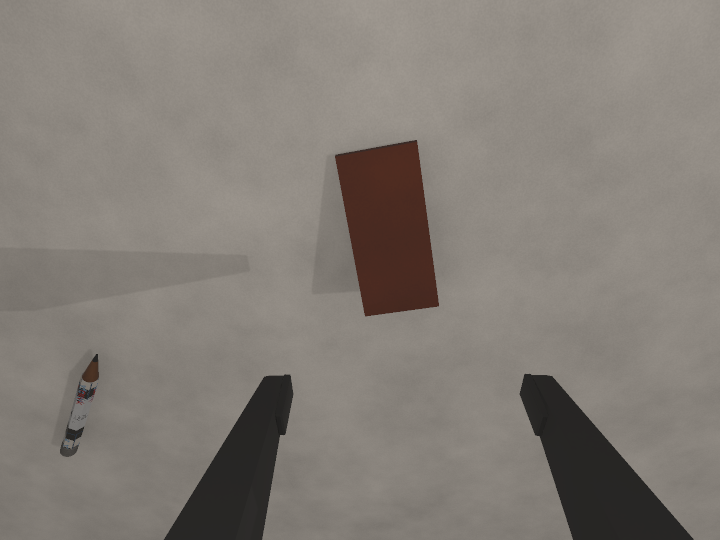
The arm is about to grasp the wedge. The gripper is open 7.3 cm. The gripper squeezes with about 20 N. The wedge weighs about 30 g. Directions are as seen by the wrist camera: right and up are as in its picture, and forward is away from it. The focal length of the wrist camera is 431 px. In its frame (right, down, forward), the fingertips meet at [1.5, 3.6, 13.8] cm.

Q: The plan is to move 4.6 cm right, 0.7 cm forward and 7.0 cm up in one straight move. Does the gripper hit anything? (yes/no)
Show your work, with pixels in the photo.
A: Path of the gripper's tip: [405, 383] to [541, 168]
Height above the table: 8.8 cm to 4.4 cm
Nothing is in the way.
Answer: no

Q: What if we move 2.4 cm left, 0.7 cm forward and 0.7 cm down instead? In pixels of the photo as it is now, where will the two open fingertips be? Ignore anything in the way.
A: [223, 397] and [440, 397]

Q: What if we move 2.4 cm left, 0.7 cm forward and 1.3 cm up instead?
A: [225, 340] and [443, 339]

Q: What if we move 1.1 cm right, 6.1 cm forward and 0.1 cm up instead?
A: [336, 347] and [495, 346]

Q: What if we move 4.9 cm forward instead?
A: [310, 354] and [479, 353]

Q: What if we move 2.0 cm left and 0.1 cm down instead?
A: [229, 387] and [457, 387]

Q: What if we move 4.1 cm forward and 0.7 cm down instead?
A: [307, 374] and [483, 374]

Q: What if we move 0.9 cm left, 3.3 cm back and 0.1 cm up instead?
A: [234, 415] and [536, 416]
